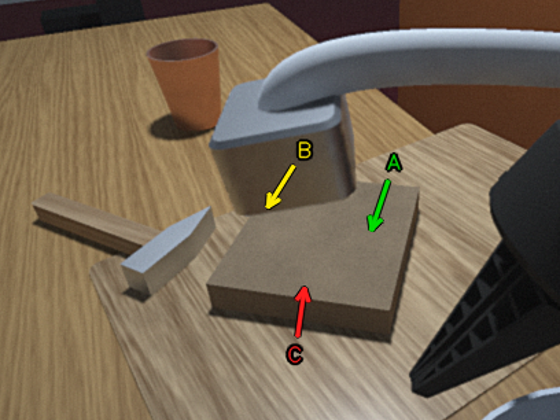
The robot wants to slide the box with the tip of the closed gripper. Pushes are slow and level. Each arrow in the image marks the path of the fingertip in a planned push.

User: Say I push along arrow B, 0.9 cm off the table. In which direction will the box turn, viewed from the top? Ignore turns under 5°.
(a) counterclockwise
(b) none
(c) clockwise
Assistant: a

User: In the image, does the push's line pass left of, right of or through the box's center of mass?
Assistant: Left of it

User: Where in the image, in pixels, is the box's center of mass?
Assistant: (325, 241)

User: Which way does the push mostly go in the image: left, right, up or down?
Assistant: down

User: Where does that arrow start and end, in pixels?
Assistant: From (293, 166) to (268, 206)
